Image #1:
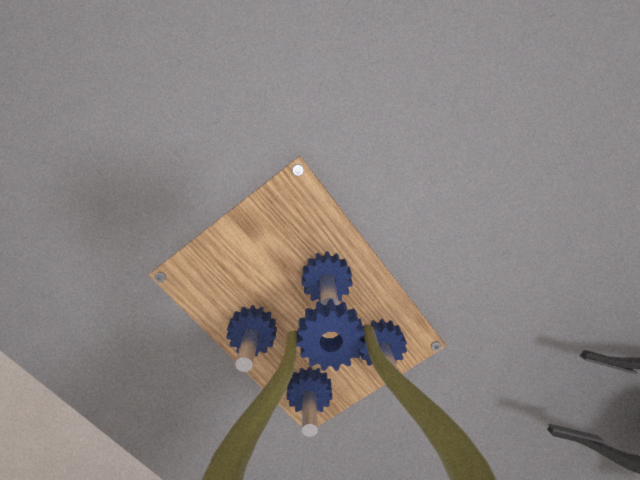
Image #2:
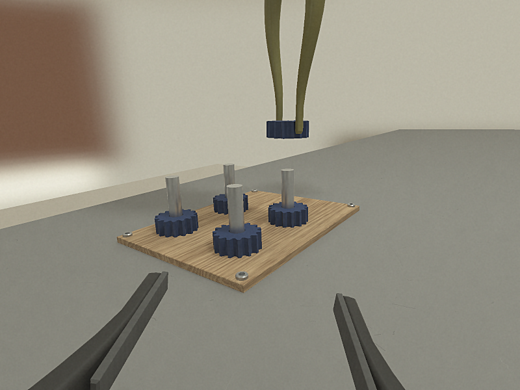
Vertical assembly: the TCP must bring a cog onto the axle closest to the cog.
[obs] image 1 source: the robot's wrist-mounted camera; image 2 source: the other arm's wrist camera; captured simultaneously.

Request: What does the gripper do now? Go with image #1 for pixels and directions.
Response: Shift the cog 1 mm right and 1 mm to the far side. Then slide it straight on.
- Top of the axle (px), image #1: (329, 305)
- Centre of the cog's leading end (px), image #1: (329, 328)
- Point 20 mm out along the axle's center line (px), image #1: (331, 325)
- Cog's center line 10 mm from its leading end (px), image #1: (331, 339)
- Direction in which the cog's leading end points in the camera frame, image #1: [-0.03, -0.31, 0.95]
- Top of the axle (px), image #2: (287, 169)
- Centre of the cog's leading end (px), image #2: (287, 137)
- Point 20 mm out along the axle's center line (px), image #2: (287, 143)
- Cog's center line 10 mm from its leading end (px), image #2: (287, 123)
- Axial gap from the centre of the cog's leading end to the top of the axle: 24 mm
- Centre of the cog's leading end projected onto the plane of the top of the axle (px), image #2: (287, 169)
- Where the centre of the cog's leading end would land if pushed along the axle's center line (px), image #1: (327, 304)
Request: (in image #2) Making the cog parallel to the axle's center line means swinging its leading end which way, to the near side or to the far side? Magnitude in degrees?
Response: 0.2 degrees to the far side
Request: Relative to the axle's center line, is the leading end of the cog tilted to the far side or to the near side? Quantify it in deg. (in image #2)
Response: 0.2 degrees to the near side
